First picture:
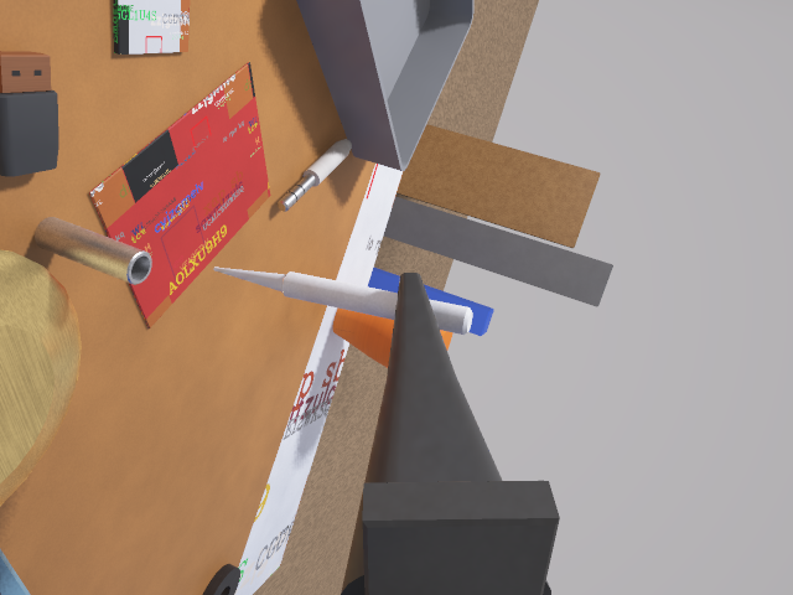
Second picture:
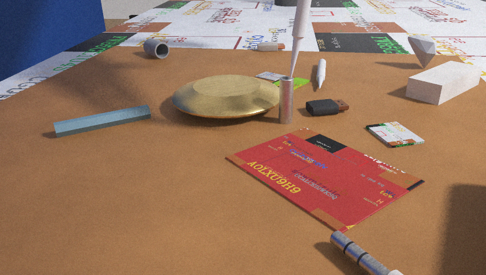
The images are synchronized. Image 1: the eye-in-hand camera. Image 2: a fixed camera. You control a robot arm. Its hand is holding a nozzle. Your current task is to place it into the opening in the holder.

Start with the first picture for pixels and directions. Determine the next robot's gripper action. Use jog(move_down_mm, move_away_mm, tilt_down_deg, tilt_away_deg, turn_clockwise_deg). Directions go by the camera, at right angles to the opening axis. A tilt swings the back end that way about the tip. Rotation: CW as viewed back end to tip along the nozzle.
jog(7.8, -24.1, 7, 4, 0)
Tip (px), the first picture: (214, 268)
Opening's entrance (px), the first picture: (140, 268)
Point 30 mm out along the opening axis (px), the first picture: (230, 303)
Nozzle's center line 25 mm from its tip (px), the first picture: (283, 283)
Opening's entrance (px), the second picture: (286, 77)
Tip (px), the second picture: (290, 78)
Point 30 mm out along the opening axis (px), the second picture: (287, 34)
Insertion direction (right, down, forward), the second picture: [0.02, 0.90, 0.44]
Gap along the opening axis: 0.8 cm
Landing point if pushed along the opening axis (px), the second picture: (290, 90)
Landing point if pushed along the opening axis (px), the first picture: (194, 261)
